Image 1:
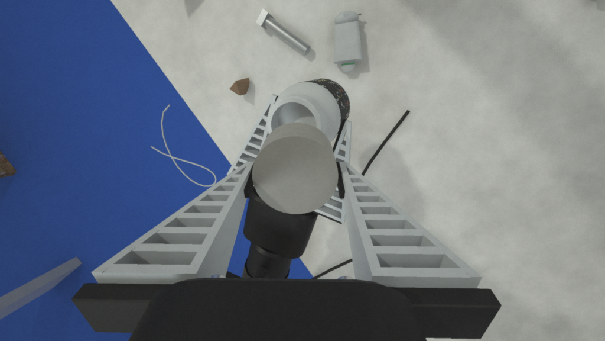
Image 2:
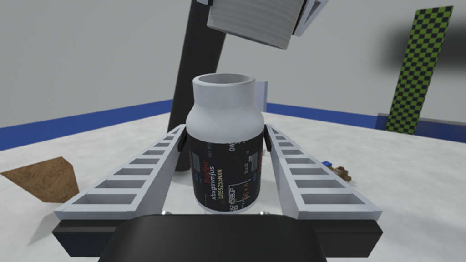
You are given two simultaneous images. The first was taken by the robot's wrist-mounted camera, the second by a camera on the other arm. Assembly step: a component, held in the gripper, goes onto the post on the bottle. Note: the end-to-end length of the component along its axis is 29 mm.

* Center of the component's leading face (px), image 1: [297, 157]
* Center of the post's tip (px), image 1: [293, 126]
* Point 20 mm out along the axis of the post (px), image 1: [283, 133]
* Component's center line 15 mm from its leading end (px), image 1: [296, 167]
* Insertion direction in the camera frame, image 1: [0.29, -0.36, 0.89]
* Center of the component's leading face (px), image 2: [246, 38]
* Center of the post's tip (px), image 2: [224, 78]
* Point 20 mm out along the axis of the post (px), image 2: [223, 45]
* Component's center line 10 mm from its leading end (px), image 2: [252, 19]
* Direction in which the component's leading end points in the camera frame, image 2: [-0.26, 0.88, 0.39]
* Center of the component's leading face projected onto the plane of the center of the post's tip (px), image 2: [246, 81]
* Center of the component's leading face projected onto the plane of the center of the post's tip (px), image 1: [307, 147]

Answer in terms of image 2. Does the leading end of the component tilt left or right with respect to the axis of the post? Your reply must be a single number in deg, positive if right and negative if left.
-16

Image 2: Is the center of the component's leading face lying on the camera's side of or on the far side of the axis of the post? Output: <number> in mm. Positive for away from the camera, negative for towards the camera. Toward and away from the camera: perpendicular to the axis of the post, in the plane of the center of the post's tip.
-10.7

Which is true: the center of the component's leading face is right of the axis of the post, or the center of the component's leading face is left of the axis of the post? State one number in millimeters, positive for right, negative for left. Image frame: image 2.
+14.0

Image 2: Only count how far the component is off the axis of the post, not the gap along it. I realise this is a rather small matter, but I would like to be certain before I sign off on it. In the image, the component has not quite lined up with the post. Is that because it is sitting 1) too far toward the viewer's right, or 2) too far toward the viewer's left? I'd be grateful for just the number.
1
